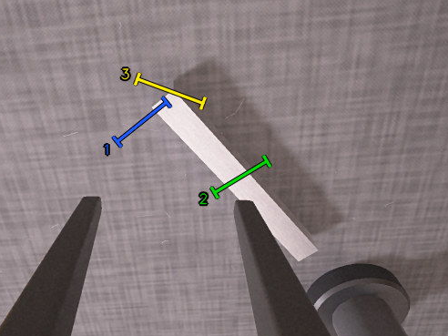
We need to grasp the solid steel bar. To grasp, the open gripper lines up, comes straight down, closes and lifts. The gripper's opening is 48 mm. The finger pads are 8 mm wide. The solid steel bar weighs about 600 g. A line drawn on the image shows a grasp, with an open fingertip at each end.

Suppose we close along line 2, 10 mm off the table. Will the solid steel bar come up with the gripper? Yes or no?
Yes
